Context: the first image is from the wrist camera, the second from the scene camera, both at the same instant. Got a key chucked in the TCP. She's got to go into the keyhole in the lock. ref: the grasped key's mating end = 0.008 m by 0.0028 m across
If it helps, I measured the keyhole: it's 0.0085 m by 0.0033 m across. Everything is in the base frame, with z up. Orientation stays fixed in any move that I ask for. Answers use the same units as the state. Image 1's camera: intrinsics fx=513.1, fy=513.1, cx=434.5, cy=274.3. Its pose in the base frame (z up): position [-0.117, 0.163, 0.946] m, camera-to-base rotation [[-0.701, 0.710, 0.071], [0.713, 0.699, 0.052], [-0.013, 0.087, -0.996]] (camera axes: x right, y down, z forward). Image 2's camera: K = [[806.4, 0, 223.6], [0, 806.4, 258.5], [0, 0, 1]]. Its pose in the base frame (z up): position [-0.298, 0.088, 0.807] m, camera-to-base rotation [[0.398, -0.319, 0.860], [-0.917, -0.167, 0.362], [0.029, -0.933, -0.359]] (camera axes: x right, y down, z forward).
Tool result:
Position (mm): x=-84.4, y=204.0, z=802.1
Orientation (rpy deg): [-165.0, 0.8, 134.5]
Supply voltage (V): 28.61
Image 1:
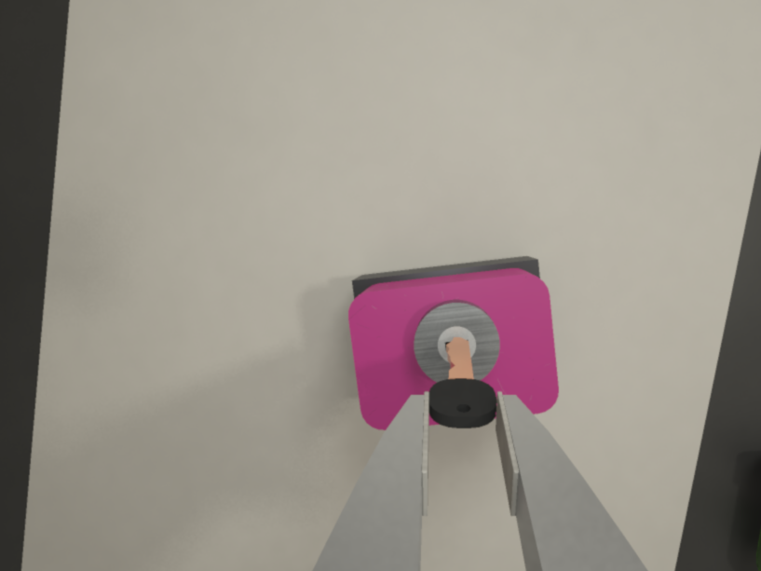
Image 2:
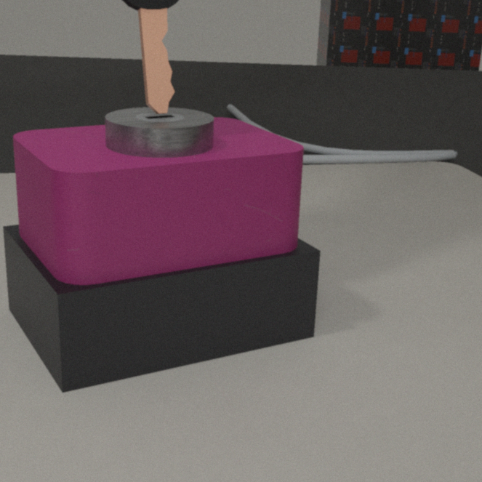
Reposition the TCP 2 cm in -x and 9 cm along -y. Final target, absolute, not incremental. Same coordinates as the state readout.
x=-104.4, y=114.0, z=802.1

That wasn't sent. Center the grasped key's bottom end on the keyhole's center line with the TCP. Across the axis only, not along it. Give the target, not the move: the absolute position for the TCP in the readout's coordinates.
x=-83.0, y=205.4, z=802.1
